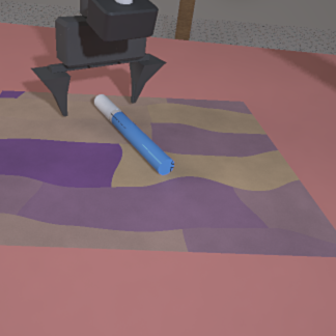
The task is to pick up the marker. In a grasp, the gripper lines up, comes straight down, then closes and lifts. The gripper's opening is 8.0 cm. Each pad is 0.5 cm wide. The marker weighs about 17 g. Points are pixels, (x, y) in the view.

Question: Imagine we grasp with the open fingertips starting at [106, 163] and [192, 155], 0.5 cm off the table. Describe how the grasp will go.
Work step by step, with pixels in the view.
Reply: Way in: clear.
The fingers overlap it by 1.1 cm from their tips.
Width at the pads: 1.6 cm
Once gripped, the pads press on it about 10° from head-on.
Weight: about 17 g
Center of mass: [128, 128], 5.2 cm horizontally from the middle of where it's gripped
The pads can hold that.
Answer: It's held firmly, and lifts cleanly.
